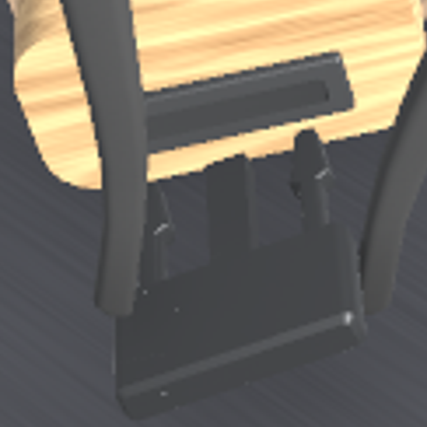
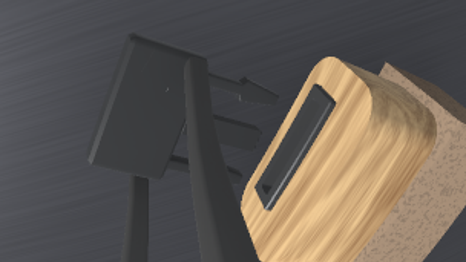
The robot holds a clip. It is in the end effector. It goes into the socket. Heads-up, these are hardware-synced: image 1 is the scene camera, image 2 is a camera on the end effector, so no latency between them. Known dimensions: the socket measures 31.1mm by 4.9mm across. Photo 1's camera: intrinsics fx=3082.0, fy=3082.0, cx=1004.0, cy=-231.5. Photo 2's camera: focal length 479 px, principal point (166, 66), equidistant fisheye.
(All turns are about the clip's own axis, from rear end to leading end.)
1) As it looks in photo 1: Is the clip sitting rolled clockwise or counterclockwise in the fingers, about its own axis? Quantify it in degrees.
27.4° counterclockwise
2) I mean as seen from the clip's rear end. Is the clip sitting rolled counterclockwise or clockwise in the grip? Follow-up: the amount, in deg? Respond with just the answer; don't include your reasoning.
27.4° counterclockwise
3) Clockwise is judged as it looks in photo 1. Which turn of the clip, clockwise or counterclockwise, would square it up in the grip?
clockwise
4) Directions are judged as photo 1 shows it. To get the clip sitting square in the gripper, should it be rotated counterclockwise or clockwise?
clockwise
